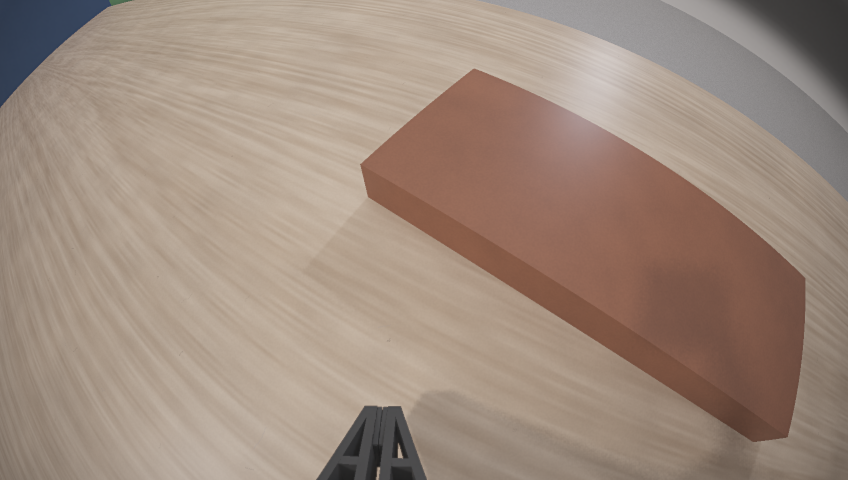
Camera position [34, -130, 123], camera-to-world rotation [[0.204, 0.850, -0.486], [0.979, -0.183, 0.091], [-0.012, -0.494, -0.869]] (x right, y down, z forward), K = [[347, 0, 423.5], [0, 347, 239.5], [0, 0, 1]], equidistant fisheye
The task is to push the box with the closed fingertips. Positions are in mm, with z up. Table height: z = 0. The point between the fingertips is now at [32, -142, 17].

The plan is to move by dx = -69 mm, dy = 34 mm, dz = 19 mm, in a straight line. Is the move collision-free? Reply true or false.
true

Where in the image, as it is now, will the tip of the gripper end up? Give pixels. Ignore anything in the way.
[448, 172]

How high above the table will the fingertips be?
36 mm

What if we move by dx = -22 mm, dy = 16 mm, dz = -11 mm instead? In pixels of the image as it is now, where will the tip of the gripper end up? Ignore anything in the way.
[423, 345]
